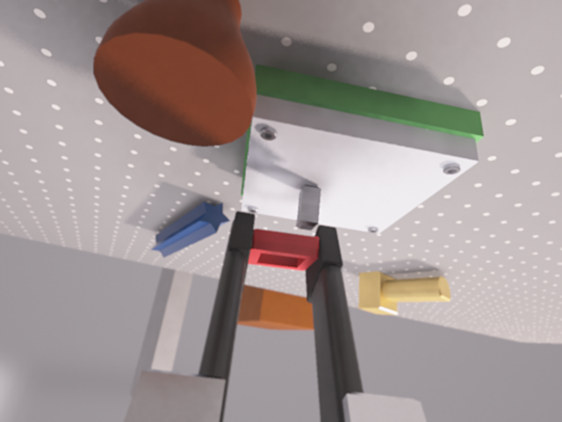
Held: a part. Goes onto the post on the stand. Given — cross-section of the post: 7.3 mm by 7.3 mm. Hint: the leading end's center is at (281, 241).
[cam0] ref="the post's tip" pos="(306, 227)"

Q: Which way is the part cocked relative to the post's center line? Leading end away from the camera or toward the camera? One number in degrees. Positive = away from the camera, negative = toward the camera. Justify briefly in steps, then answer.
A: If it were straight, the part would be seen about 72° from end-on
It's seen about 73° from end-on
Its back end leans 73 - 72 = 1° away from the camera, so its leading end points toward the camera
So: -1
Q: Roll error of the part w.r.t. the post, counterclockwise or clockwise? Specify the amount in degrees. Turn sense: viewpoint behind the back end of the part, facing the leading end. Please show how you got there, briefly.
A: Across its leading end, its midline runs from (251, 237) to (311, 245)
Matched to the post, that would run from (251, 237) to (311, 245)
So it's rolled about 0°
So: 0 degrees
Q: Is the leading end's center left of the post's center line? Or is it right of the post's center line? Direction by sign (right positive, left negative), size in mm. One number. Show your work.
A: Leading end at (281, 241), post at (306, 227)
Gap along the axis ≈ 6.4 mm
Pushed straight on, it lands at (283, 225)
Its miss has a component of 23.0 px left
Scale that way ≈ 2.6 px/mm
Offset = 23.0 / 2.6 = 8.8 mm
So: -8.8
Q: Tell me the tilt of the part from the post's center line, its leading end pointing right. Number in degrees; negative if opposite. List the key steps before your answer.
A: Leading end at (281, 241)
10 mm back along its center line: (279, 267)
If it were straight, that would be at (278, 267)
The difference has a component of 0.6 px right
At about 2.73 px/mm, that's 0.6 / 2.73 = 0.2 mm
Its back end leans asin(0.2 / 10) = 1° that way, so its leading end points left
So: -1
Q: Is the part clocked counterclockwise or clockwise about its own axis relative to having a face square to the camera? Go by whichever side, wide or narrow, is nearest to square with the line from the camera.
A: Clockwise
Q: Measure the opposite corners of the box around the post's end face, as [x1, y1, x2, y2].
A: [299, 224, 314, 230]
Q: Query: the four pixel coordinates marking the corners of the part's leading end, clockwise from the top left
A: (254, 227), (319, 236), (304, 253), (249, 245)
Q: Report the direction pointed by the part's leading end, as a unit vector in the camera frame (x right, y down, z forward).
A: [0.09, -0.92, 0.38]
